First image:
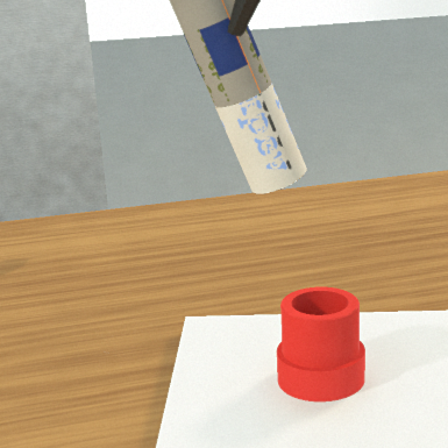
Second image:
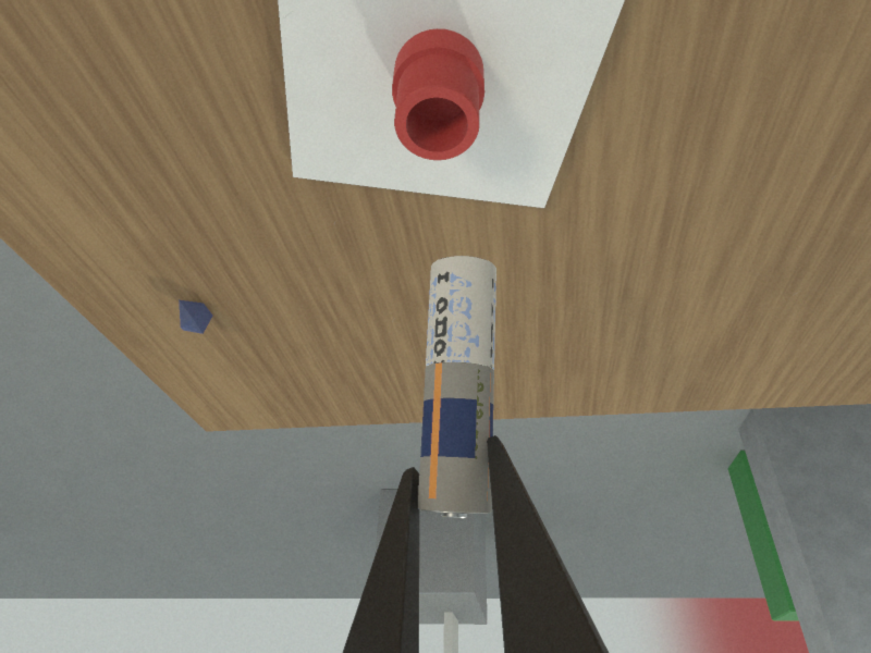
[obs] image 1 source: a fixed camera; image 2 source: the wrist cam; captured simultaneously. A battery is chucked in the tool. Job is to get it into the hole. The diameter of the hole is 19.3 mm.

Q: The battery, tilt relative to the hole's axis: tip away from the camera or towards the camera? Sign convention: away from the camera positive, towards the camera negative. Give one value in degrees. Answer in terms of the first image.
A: 1

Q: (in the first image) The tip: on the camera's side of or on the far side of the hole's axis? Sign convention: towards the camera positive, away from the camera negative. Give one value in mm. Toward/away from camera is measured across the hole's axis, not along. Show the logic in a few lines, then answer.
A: The first image: tip at [279, 180], hole at [319, 302]
The second image: tip at [463, 267], hole at [436, 125]
Let g be the gap along the axis, d the offset away from the first image's camera, and s the offset to the right in the first image
s ≈ -12.0 mm
In the first image it looks 37.9 mm out along the axis: 0.9 g + 0.43 d + 0.01 s = 37.9
In the second image it looks 9.1 mm across the axis (right is positive): -1.0 d + 0.1 s = 9.1
Solving: g = 47.2 mm, d = -10.3 mm
So: 10.3

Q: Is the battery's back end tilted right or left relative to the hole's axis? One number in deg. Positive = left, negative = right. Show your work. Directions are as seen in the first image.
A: Tip at [279, 180]
50 mm back along its center line: [215, 27]
If it were straight, that would be at [273, 14]
The difference has a component of 59.2 px left
At about 3.47 px/mm, that's 59.2 / 3.47 = 17.1 mm
Its back end leans asin(17.1 / 50) = 20° that way, so its tip points right
So: 20
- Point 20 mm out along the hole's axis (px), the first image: [318, 247]
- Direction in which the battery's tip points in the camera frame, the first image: [0.36, 0.84, 0.40]
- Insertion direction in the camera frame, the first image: [0.02, 0.91, 0.41]
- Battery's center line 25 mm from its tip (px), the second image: [460, 354]
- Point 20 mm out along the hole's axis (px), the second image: [435, 167]
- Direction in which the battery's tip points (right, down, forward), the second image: [0.05, -0.96, 0.28]
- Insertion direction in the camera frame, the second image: [0.03, -0.81, 0.59]
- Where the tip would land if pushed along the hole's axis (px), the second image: [463, 161]
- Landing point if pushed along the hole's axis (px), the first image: [284, 317]

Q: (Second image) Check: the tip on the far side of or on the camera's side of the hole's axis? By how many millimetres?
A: 13.3 mm to the far side

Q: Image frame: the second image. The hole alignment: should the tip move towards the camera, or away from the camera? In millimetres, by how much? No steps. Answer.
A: 13.3 mm towards

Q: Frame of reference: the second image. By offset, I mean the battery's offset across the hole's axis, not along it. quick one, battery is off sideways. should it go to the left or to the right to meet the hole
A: to the left

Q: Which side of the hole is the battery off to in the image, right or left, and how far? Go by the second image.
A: Right, 8.6 mm
